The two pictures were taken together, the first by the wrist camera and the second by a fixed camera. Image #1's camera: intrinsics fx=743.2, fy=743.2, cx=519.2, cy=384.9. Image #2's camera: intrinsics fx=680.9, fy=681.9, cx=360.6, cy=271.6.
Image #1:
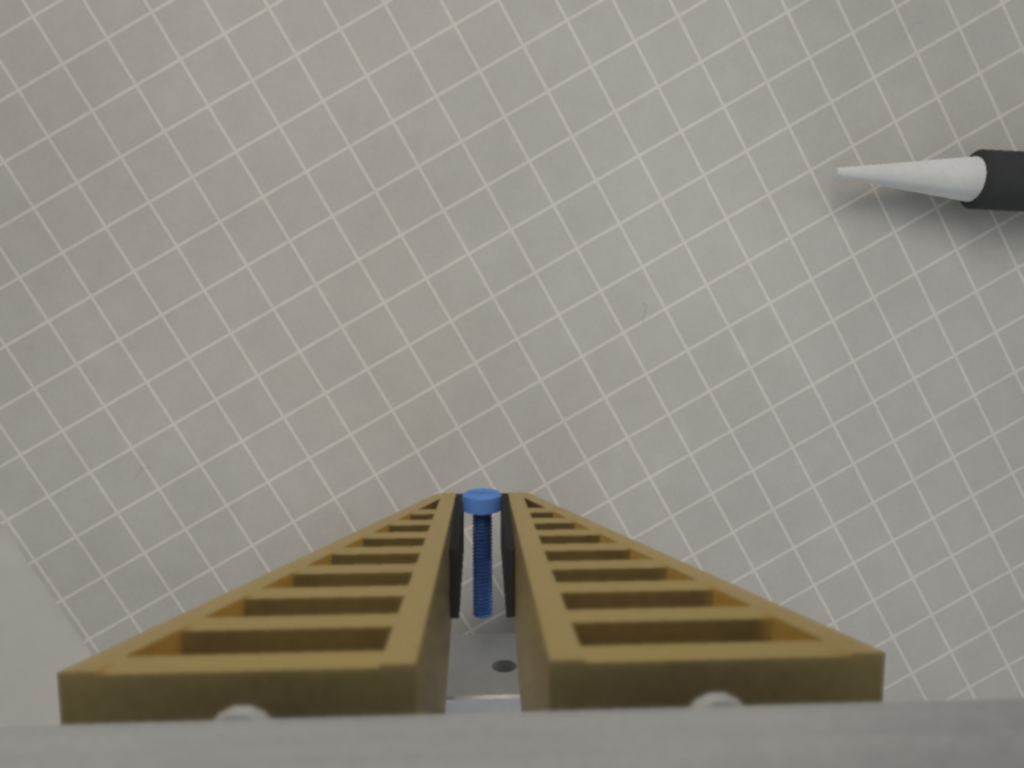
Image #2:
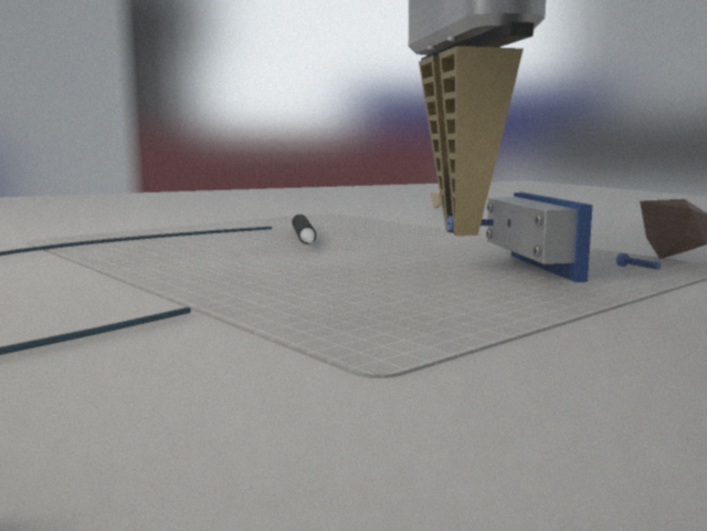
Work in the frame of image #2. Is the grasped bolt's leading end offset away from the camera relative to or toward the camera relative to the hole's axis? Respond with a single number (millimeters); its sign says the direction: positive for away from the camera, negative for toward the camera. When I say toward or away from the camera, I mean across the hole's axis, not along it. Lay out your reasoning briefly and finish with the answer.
Image #2: tip at [492, 222], hole at [509, 222]
Image #1: tip at [482, 614], hole at [504, 666]
Let g be the gap along the axis, d the offset away from image #2's camera, and s the offset downward in image #2
s ≈ -0.5 mm
In image #2 it looks 8.8 mm out along the axis: 0.92 g + 0.4 d = 8.8
In image #1 it looks -4.3 mm across the axis (right is positive): 0.99 d - 0.16 s = -4.3
Solving: g = 11.5 mm, d = -4.4 mm
Final answer: -4.4

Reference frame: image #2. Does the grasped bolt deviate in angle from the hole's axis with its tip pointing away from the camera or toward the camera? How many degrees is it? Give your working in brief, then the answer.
Tip at [492, 222]
20 mm back along its center line: [457, 223]
If it were straight, that would be at [457, 223]
The difference has a component of 0.0 px away from the camera
At about 0.62 px/mm, that's 0.0 / 0.62 = 0.0 mm
Its back end leans asin(0.0 / 20) = 0° that way
Final answer: 0°

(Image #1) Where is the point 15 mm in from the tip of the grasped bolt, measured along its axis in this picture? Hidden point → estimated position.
[482, 541]

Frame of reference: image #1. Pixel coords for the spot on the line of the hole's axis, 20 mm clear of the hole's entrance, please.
[504, 570]

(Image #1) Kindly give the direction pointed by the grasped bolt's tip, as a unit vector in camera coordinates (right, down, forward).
[0.00, 0.99, 0.11]

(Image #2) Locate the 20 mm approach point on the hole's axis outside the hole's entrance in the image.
[474, 223]

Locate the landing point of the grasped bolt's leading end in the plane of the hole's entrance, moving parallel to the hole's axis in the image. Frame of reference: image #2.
[512, 221]

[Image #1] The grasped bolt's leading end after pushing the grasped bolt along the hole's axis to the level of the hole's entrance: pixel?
[483, 669]
